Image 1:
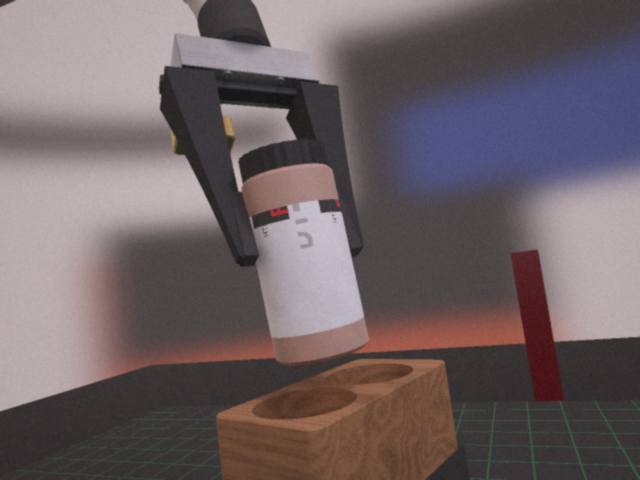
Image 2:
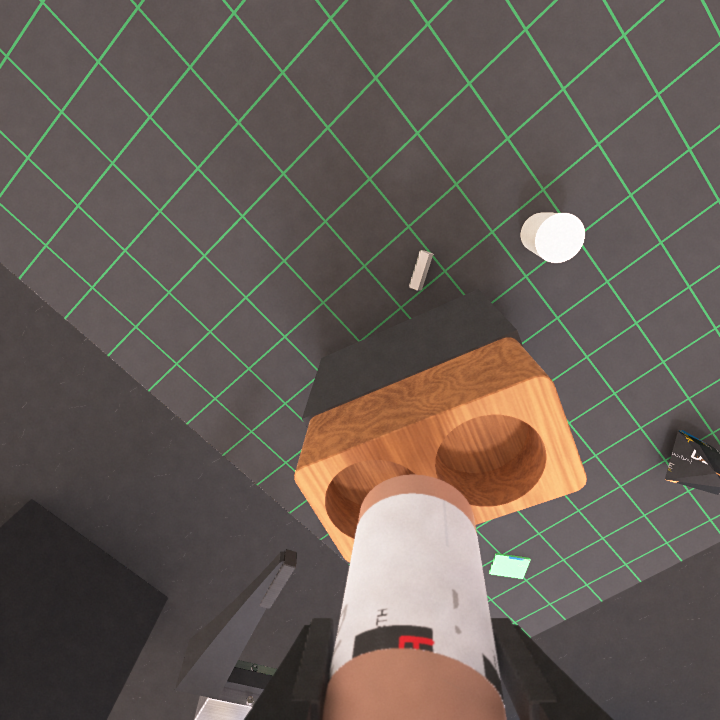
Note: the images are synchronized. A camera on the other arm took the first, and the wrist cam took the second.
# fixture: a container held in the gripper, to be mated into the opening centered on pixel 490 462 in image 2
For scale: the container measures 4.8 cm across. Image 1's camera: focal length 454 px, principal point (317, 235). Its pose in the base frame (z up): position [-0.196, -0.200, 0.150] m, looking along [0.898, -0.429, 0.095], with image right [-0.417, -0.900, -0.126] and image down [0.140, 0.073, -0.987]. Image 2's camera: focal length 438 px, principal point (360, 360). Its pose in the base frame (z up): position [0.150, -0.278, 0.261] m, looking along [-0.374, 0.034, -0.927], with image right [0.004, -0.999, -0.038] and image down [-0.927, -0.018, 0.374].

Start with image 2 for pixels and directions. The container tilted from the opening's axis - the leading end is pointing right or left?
right
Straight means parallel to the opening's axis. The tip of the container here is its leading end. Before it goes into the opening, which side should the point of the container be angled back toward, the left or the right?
It should be angled back toward the left.
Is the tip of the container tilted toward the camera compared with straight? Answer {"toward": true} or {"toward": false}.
{"toward": false}
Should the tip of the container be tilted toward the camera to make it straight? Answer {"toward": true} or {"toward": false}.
{"toward": true}
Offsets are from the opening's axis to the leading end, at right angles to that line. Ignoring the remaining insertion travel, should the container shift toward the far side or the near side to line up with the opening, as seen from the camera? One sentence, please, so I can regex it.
It should shift toward the near side.
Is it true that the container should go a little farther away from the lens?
No
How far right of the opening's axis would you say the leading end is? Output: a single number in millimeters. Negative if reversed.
-37.0
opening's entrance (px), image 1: (369, 373)
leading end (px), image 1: (323, 352)
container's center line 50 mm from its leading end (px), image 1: (302, 255)
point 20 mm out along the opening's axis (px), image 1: (364, 337)
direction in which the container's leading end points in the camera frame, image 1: [0.21, 0.98, -0.06]
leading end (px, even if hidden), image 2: (416, 518)
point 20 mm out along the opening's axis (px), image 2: (501, 491)
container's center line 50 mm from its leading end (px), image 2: (414, 628)
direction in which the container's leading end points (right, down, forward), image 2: [0.13, -0.37, 0.92]
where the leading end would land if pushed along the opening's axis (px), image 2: (412, 489)
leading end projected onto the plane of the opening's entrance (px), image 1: (328, 391)
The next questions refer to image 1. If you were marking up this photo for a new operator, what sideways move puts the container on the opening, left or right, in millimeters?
Right, 23.1 mm
